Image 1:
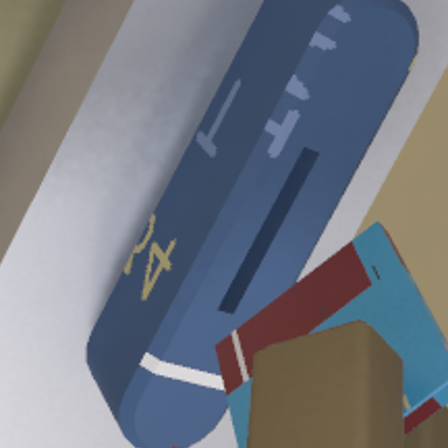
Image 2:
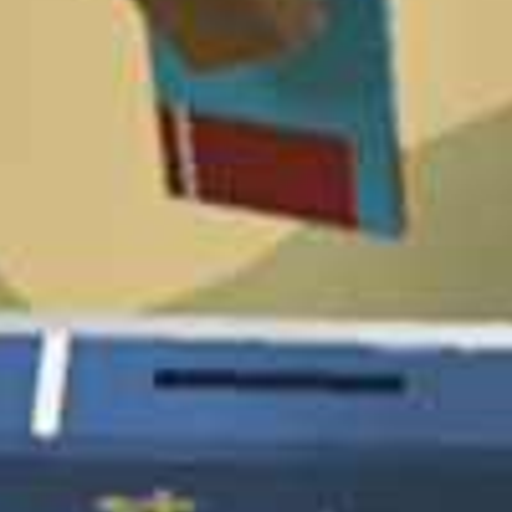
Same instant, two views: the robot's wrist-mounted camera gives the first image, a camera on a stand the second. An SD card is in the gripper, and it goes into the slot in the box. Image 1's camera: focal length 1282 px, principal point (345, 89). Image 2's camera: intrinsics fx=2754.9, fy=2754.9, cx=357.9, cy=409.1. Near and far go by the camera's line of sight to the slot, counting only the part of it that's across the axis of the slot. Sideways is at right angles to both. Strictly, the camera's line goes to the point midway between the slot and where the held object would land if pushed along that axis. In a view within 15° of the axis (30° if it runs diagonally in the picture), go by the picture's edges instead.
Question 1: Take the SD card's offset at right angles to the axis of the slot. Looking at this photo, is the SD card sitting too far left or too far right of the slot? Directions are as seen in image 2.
It's sitting too far right.
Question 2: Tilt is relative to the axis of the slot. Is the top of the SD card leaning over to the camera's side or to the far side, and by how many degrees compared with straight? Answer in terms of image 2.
To the far side, 13 degrees.
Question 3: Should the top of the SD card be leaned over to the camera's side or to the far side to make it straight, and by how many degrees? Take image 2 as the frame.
To the camera's side, 13 degrees.
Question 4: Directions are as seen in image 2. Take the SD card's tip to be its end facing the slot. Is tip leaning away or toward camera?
toward
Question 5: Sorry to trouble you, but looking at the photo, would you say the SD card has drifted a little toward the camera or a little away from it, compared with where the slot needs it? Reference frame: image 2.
away
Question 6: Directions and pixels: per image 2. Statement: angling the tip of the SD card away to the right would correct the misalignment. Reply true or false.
false
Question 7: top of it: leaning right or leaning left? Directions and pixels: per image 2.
left
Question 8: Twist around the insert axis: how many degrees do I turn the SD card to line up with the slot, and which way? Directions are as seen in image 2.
23°, counterclockwise
